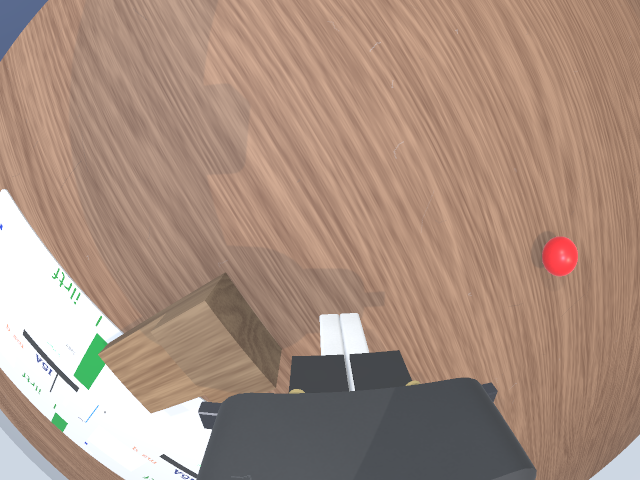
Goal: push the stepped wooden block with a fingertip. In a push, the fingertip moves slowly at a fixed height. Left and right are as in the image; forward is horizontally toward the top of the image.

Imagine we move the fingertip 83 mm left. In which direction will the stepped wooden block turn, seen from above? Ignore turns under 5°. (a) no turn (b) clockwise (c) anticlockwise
c

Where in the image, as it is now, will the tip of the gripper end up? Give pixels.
[179, 317]

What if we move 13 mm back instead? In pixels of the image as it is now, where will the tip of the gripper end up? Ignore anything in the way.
[338, 343]

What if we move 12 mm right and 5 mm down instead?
[361, 315]

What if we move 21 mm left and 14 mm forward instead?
[294, 297]
